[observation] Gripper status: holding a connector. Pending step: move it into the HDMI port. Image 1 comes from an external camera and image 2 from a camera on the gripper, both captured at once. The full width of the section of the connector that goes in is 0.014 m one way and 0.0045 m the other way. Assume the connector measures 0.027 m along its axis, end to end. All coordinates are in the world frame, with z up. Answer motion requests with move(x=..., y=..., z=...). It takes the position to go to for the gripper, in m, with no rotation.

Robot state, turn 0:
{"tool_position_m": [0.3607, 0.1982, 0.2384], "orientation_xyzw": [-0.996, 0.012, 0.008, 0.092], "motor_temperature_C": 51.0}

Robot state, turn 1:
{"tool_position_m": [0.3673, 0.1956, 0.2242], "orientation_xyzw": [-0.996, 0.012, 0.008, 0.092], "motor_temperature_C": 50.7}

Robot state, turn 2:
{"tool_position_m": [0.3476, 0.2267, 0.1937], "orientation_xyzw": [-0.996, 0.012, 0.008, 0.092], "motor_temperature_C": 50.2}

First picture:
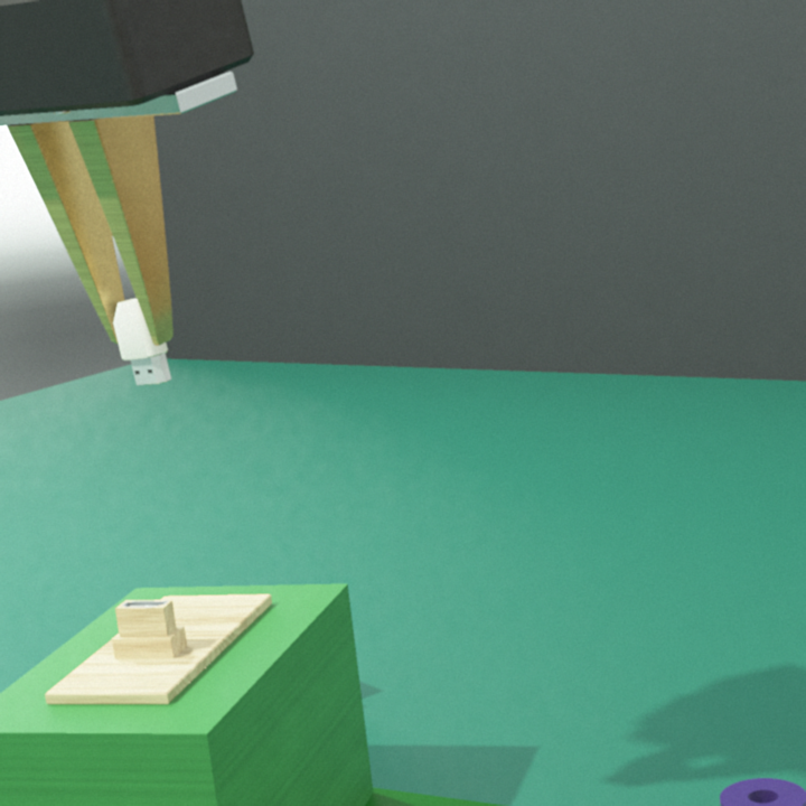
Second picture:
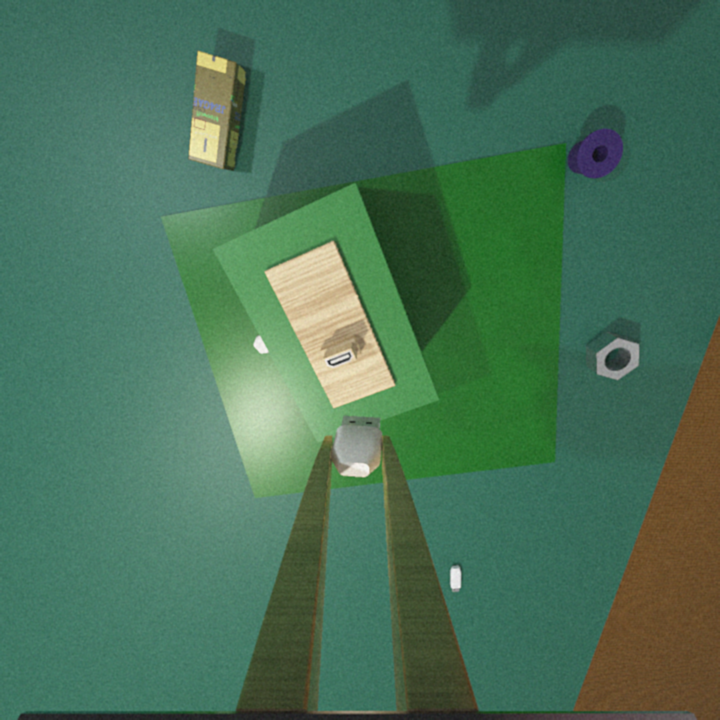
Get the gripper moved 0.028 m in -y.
move(x=0.3476, y=0.1987, z=0.1937)
